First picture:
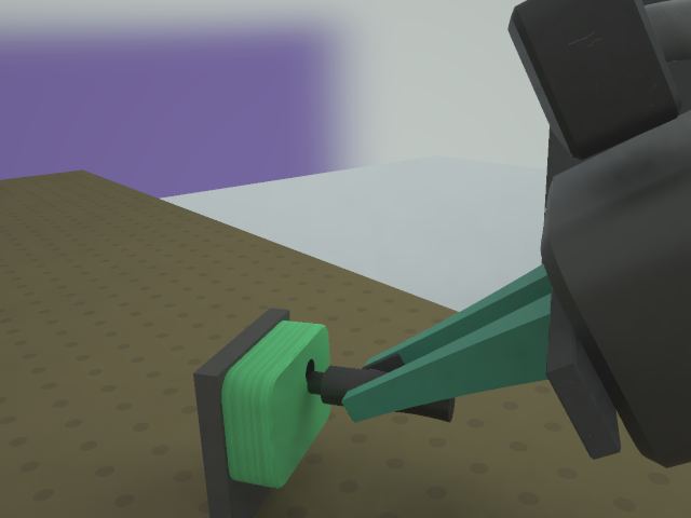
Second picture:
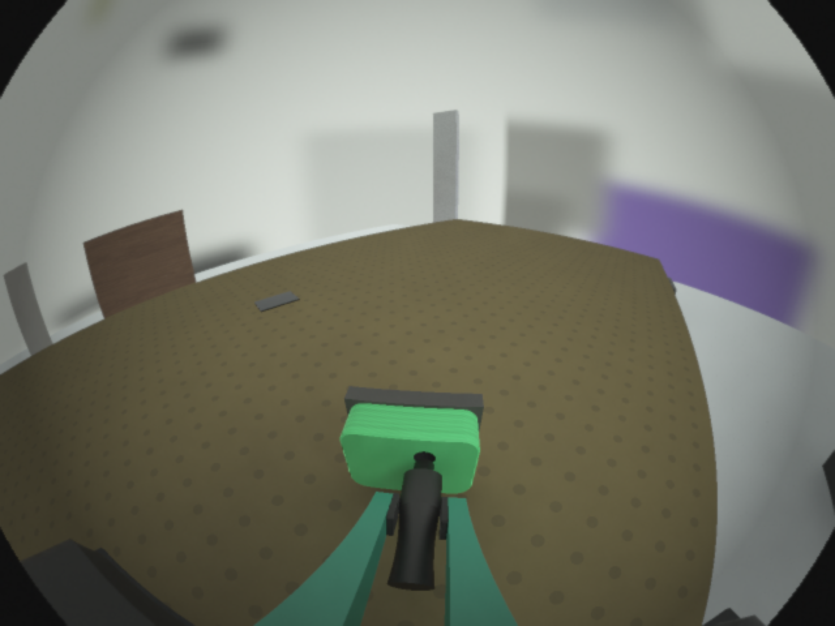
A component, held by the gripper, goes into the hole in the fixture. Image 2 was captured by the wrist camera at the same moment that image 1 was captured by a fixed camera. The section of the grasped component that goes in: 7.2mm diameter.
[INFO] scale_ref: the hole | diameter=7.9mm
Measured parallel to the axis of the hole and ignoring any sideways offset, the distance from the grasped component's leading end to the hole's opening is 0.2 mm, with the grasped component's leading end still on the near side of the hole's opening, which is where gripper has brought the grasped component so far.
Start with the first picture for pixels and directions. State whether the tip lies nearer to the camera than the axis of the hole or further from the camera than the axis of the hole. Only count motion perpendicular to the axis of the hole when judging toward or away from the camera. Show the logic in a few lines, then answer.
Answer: The first picture: tip at (311, 382), hole at (310, 371)
The second picture: tip at (424, 464), hole at (424, 458)
Let g be the gap along the axis, d the offset away from the first picture's camera, and s the offset downward in the first picture
s ≈ 3.4 mm
In the first picture it looks 0.8 mm out along the axis: 0.94 g + 0.34 d = 0.8
In the second picture it looks 0.1 mm across the axis (right is positive): 0.89 d - 0.45 s = 0.1
Solving: g = 0.2 mm, d = 1.8 mm
Answer: further
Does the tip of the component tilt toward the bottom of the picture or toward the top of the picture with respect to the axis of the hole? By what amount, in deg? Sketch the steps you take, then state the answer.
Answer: Tip at (311, 382)
30 mm back along its center line: (401, 393)
If it were straight, that would be at (401, 393)
The difference has a component of 0.0 px toward the bottom of the picture
At about 3.31 px/mm, that's 0.0 / 3.31 = 0.0 mm
Its tail end leans asin(0.0 / 30) = 0° that way
Answer: 0 degrees
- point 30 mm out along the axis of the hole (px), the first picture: (401, 382)
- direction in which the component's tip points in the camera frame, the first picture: [-0.95, -0.06, 0.32]
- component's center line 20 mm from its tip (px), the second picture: (419, 512)
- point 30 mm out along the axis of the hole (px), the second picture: (416, 536)
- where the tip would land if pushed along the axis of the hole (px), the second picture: (424, 464)
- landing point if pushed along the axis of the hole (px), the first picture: (310, 382)
